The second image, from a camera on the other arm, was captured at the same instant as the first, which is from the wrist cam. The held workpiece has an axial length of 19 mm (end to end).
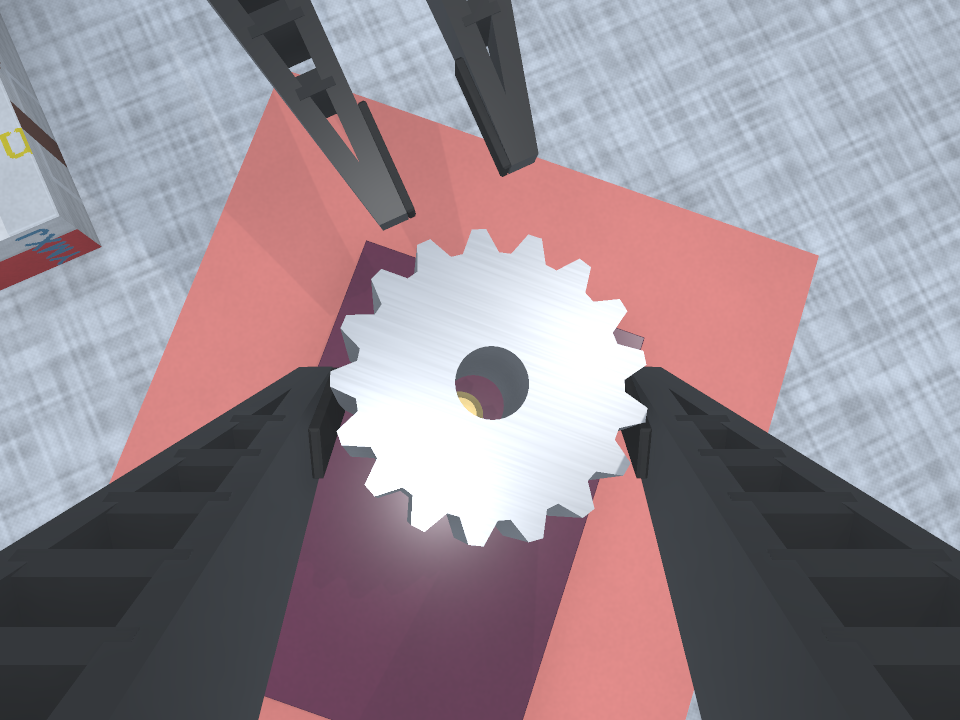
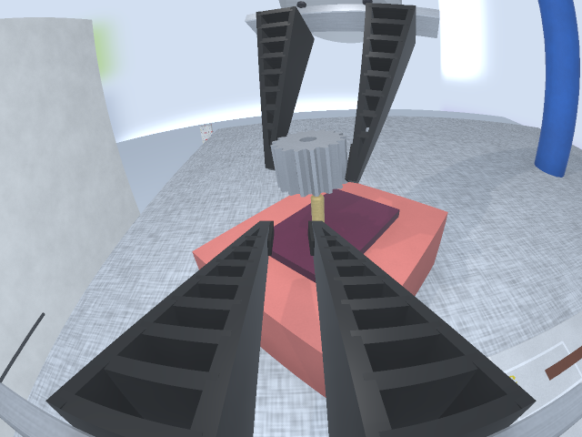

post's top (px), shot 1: [459, 414]
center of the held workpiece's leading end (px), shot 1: [473, 405]
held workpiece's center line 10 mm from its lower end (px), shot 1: [482, 394]
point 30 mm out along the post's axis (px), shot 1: [467, 385]
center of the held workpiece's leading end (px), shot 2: [313, 180]
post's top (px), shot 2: [317, 195]
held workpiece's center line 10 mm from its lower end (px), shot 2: [310, 159]
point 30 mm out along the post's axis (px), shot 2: [313, 132]
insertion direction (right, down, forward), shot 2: [0.09, 0.84, 0.53]
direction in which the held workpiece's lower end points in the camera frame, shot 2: [0.14, 0.84, 0.52]
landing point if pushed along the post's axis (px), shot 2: [313, 195]
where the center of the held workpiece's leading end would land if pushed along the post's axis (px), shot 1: [471, 411]
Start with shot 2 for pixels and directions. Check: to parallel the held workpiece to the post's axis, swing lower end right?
no
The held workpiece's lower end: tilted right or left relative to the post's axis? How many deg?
3° right
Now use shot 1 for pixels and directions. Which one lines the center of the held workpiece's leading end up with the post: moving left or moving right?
left
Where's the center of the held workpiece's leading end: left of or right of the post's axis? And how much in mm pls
1.5 mm right
